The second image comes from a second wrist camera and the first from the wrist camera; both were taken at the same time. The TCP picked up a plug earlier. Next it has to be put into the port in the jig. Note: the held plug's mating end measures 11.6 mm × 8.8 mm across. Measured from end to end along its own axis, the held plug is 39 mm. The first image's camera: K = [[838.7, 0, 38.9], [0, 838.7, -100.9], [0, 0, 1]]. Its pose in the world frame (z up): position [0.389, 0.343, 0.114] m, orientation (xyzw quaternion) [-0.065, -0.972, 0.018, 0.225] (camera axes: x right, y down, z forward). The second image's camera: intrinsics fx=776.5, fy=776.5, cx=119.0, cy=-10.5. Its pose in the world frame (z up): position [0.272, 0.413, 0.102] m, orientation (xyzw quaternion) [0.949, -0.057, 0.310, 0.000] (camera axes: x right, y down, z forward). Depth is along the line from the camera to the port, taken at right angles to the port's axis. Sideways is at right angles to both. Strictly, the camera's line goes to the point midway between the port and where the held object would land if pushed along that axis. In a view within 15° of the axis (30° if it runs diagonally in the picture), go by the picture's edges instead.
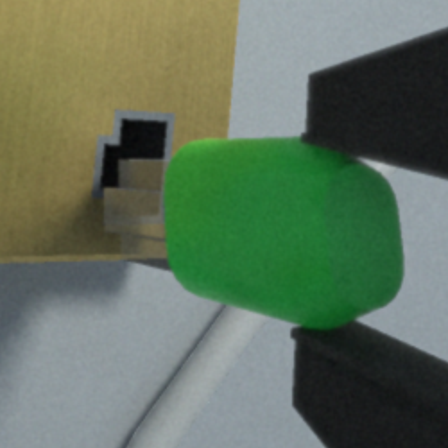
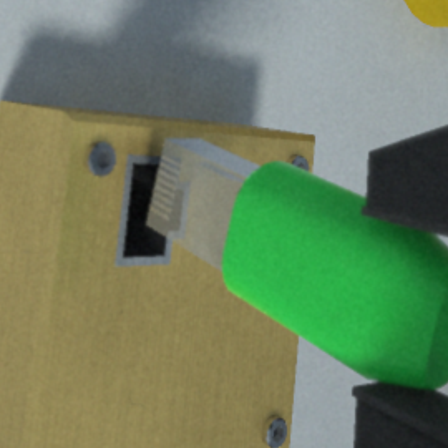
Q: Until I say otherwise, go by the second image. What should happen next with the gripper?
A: Swing the plug's rear end 10 deg toward the top of the picture and 7 deg toward the viewer, pivoting on its tip. Roll it 2 deg clockwise, as seen from its rear end. Shift the plug 0.0046 m toward the bottom of the picture. Then push it straight in.

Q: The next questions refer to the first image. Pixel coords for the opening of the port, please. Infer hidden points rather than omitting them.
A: x=140, y=167

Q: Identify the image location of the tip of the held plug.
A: x=142, y=208

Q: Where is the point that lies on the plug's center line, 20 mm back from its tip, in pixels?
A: x=233, y=219

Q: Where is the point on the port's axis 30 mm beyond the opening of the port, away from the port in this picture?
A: x=304, y=234

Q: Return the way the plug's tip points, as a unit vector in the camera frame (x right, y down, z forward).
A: [-0.37, 0.27, 0.89]

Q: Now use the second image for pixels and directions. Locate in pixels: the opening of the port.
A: x=148, y=210

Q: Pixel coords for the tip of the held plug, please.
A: x=172, y=180

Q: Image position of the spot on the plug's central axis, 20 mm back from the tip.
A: x=291, y=243

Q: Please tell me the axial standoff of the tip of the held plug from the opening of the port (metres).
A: 0.0030 m

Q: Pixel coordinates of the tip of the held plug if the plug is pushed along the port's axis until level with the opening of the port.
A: x=158, y=176

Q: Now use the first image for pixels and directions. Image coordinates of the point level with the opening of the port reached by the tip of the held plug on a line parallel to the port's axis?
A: x=129, y=202

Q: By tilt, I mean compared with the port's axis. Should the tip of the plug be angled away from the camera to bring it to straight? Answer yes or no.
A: no

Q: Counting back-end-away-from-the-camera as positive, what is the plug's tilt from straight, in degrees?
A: -8 degrees
